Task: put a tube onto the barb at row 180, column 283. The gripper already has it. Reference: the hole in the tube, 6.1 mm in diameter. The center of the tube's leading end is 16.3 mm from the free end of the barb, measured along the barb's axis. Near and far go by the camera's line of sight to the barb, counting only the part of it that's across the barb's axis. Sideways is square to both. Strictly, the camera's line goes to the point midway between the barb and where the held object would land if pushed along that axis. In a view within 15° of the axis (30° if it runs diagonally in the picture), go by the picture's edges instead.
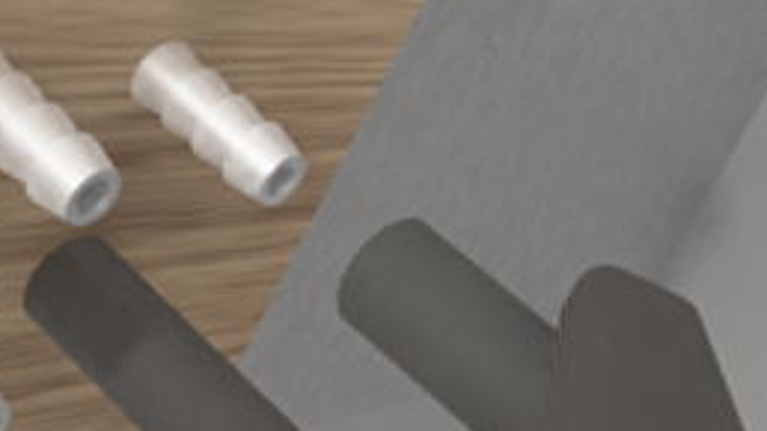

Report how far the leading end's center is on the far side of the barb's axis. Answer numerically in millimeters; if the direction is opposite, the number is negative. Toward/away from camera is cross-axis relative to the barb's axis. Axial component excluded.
-11
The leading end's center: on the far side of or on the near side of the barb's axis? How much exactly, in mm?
11 mm to the near side
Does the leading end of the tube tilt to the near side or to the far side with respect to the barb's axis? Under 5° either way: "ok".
ok
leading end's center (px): (380, 267)
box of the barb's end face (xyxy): [259, 155, 306, 205]
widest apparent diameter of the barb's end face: 61 px
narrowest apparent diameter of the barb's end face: 30 px
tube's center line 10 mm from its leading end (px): (487, 357)
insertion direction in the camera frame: [-0.71, -0.51, 0.49]
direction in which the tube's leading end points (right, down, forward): [-0.72, -0.49, 0.50]
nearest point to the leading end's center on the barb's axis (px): (432, 312)
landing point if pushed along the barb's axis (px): (224, 129)
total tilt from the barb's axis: 1°
